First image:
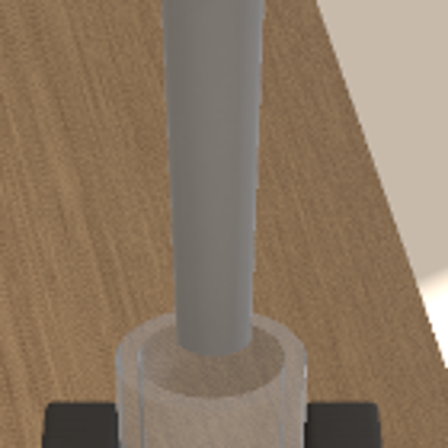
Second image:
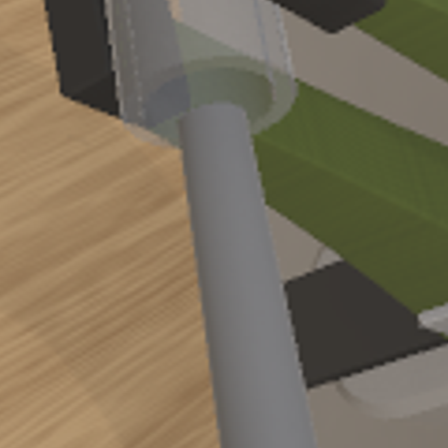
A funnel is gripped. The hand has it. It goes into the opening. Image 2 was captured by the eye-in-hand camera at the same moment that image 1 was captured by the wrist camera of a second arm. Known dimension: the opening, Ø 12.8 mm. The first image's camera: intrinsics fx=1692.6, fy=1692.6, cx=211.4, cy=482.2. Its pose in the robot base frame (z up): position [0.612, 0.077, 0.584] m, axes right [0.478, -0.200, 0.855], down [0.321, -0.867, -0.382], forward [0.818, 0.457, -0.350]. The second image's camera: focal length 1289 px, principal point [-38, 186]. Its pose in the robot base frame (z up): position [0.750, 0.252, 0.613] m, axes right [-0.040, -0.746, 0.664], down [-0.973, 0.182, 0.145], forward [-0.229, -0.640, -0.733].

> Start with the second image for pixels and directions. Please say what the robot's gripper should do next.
It's lined up and straight, so slide it straight in.
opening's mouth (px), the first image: [211, 356]
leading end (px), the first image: [213, 336]
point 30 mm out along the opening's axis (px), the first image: [209, 25]
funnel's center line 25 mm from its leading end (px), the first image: [212, 61]
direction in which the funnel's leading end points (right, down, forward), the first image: [0.00, 0.80, 0.60]
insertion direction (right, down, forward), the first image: [0.00, 0.80, 0.60]
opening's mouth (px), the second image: [208, 105]
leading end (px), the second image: [211, 120]
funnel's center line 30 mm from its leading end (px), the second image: [264, 427]
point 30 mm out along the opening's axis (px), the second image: [260, 406]
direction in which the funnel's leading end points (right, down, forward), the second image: [-0.06, -0.88, 0.47]
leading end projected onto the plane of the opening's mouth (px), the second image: [208, 103]
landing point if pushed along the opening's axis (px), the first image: [213, 355]
